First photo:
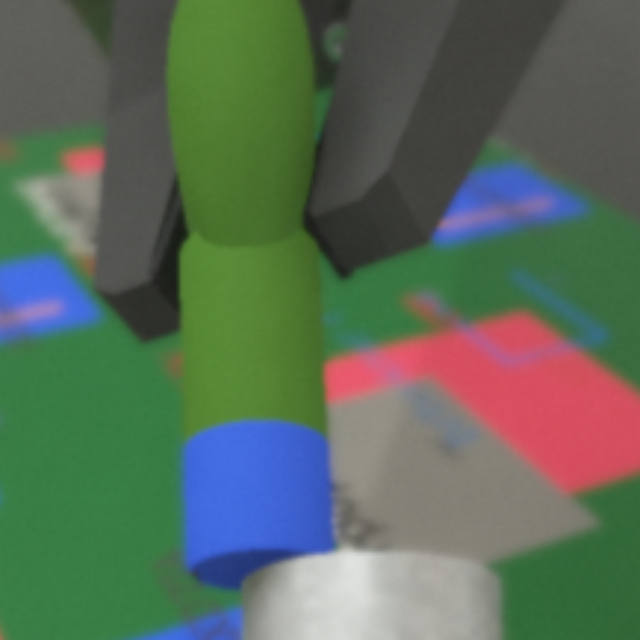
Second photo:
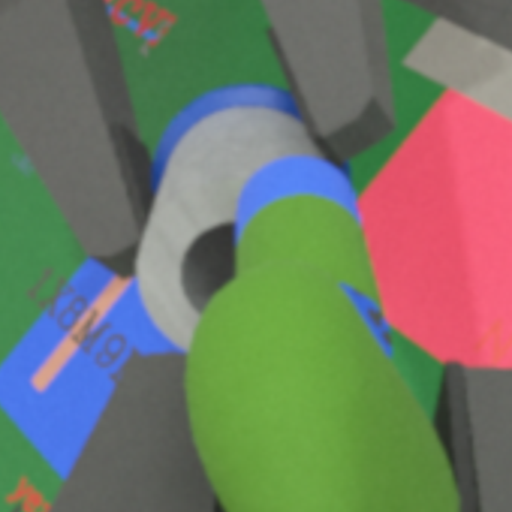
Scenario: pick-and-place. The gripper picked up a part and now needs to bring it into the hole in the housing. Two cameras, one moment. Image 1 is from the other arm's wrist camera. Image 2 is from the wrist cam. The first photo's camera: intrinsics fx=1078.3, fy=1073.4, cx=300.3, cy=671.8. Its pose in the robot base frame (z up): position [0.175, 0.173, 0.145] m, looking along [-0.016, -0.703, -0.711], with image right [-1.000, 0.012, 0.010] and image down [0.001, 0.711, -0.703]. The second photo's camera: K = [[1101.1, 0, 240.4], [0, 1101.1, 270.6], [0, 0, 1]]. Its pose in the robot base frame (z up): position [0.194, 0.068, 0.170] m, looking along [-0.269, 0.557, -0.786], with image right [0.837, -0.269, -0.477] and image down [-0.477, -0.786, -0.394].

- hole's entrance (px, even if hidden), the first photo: (369, 587)
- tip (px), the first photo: (261, 571)
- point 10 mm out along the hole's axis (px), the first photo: (367, 444)
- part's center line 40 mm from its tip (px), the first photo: (241, 38)
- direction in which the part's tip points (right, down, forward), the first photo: [0.04, 0.98, -0.21]
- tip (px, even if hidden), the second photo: (296, 211)
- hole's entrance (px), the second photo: (239, 276)
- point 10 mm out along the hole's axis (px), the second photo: (232, 333)
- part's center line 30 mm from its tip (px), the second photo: (322, 419)
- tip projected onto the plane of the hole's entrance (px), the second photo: (296, 209)
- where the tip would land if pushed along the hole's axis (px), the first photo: (261, 577)
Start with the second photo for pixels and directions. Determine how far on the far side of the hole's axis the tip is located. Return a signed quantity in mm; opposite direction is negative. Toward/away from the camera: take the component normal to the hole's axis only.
-6
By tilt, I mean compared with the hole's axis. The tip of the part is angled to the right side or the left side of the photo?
It is angled to the left side.
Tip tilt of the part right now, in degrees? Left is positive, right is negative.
+3°
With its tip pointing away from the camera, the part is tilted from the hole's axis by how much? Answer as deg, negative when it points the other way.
0
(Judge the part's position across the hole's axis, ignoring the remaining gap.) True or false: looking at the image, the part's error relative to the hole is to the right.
True
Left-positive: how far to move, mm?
4 mm
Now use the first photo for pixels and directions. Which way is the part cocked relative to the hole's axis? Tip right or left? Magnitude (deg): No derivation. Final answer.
right, 2°
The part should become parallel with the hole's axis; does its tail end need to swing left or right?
right
